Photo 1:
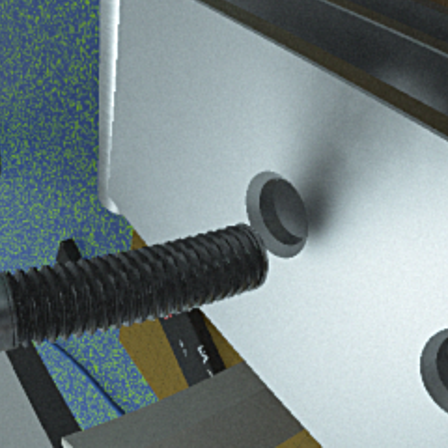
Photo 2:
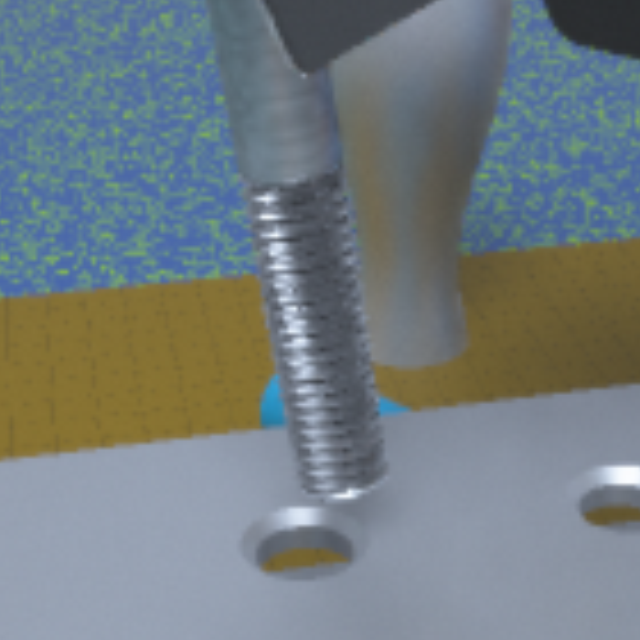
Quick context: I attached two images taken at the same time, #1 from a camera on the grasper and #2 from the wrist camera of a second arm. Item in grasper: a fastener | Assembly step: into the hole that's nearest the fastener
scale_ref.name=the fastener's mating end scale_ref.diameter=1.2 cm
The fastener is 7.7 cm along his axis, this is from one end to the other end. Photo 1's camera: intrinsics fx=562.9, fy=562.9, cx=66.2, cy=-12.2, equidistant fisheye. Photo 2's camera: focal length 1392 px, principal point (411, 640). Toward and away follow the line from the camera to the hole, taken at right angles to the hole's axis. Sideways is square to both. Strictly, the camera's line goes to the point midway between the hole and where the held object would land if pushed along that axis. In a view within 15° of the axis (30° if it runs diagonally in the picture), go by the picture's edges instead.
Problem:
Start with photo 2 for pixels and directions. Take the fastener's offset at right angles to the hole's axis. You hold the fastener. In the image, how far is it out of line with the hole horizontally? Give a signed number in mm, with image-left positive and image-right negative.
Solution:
-5 mm
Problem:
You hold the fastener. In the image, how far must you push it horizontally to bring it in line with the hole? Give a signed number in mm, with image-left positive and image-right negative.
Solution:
+5 mm
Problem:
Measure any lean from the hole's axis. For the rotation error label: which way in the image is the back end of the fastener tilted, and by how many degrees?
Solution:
Left, 6°
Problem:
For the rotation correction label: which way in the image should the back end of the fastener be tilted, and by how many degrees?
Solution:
Right, 6°
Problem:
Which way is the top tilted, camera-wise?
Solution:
Away from the camera.
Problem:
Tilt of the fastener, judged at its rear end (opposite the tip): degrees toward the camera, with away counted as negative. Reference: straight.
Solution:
-2°
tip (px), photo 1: (249, 256)
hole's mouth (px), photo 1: (275, 215)
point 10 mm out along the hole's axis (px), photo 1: (231, 233)
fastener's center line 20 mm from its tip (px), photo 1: (138, 285)
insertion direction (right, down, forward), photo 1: [0.92, -0.11, 0.38]
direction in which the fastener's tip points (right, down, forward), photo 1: [0.95, -0.03, 0.30]
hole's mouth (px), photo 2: (304, 542)
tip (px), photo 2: (342, 477)
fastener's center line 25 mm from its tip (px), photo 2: (311, 291)
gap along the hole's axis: 10 mm
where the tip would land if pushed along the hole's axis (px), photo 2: (344, 541)
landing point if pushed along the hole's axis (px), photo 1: (292, 235)
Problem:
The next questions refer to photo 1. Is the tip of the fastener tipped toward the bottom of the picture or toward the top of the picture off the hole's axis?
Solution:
down
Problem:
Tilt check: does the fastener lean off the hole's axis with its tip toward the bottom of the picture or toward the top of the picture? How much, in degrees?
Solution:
6° down
